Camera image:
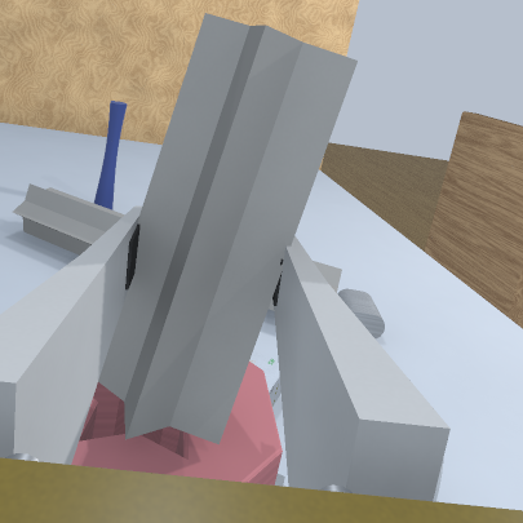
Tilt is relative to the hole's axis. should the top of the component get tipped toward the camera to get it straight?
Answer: yes

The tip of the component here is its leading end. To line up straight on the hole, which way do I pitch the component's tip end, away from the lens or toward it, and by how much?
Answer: Away from the lens, 3°

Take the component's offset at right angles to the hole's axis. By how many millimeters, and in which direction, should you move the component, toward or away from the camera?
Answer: 5 mm away from the camera

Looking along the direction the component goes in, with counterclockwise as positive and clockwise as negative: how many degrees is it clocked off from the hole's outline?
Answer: 17°

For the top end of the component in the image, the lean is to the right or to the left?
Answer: right

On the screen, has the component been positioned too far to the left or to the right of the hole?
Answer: It has been positioned too far to the right.

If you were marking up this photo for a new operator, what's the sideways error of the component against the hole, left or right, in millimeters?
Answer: Right, 5 mm

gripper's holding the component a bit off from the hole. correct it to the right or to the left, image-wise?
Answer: to the left
